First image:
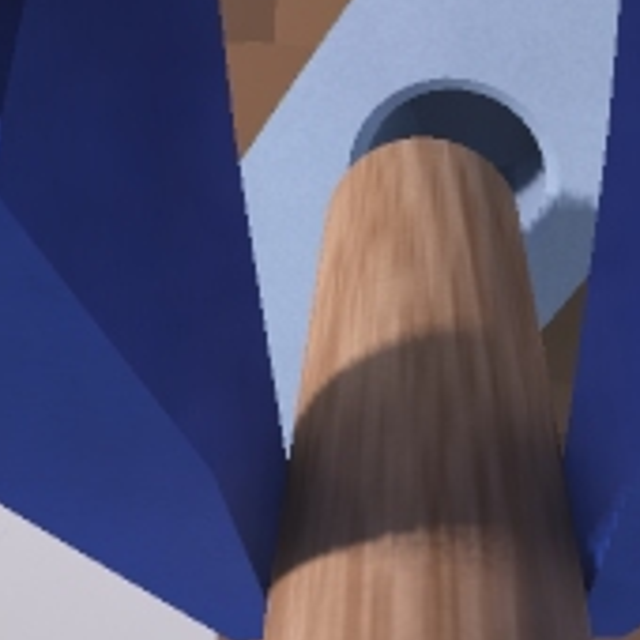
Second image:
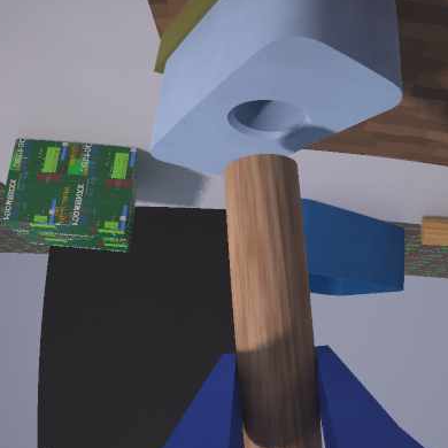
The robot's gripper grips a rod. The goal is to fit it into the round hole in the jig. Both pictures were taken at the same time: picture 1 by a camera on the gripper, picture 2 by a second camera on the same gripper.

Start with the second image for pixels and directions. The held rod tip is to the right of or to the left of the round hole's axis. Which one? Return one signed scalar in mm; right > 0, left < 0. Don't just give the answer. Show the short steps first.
Tip at (260, 168), round hole at (269, 121)
Gap along the axis ≈ 16.7 mm
Pushed straight in, it lands at (264, 121)
Its miss has a component of 4.6 px left
Scale that way ≈ 3.14 px/mm
Offset = 4.6 / 3.14 = 1.5 mm
=> -1.5

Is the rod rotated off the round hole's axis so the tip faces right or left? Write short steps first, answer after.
Tip at (260, 168)
50 mm back along its center line: (274, 332)
If it were straight, that would be at (248, 332)
The difference has a component of 25.1 px right
At about 3.47 px/mm, that's 25.1 / 3.47 = 7.2 mm
Its back end leans asin(7.2 / 50) = 8° that way, so its tip points left
=> Left

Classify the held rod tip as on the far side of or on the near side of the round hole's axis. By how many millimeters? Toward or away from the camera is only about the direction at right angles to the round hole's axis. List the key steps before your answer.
The second image: tip at (260, 168), round hole at (269, 121)
The first image: tip at (422, 230), round hole at (453, 180)
Let g be the gap along the axis, d the offset away from the second image's camera, and s the offset to the right in the second image
s ≈ -1.5 mm
In the second image it looks 15.0 mm out along the axis: 0.88 g + 0.47 d = 15.0
In the first image it looks 6.7 mm out along the axis: 0.35 g + 0.9 d - 0.26 s = 6.7
Solving: g = 16.8 mm, d = 0.5 mm
=> 0.5 mm to the far side
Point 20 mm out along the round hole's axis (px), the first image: (431, 237)
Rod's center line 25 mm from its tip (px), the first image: (423, 319)
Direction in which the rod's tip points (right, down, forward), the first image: [0.00, -0.56, 0.83]
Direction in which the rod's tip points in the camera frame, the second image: [-0.08, -0.99, 0.09]
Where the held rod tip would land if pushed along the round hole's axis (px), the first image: (441, 183)
